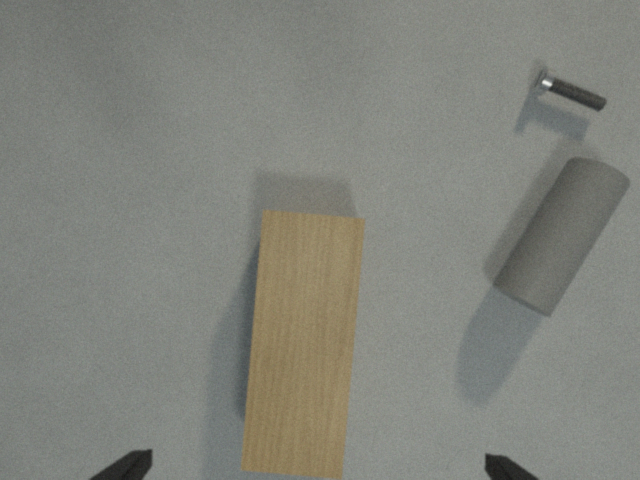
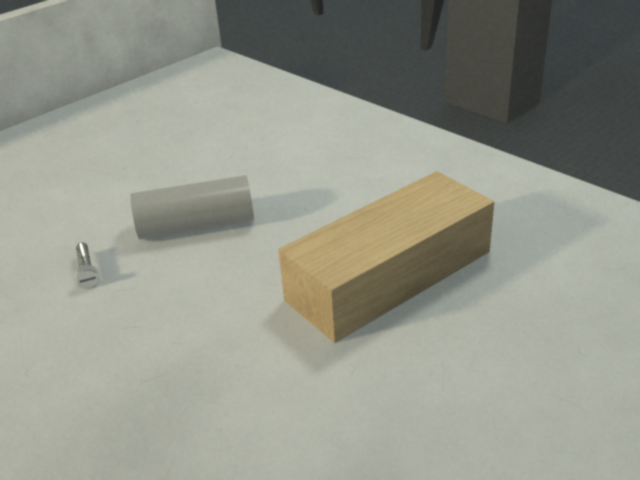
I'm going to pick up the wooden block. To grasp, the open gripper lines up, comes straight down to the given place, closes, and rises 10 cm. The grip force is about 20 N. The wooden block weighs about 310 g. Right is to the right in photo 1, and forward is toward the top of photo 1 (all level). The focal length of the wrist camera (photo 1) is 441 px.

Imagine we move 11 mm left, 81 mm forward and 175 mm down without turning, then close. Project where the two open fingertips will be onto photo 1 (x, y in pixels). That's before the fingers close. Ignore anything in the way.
[235, 205] and [372, 206]

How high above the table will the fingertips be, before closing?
25 mm

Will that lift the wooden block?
No.

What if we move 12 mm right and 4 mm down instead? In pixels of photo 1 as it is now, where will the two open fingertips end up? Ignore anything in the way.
[200, 450] and [522, 455]

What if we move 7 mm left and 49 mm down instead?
[184, 392] and [420, 395]

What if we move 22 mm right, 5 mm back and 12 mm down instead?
[239, 451] and [540, 455]
